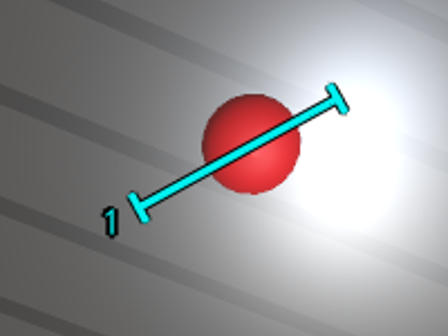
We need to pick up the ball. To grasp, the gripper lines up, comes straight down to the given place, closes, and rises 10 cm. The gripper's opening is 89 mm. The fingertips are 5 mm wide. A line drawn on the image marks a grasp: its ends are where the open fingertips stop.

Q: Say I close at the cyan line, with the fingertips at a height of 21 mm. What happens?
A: It's held firmly, and lifts cleanly.
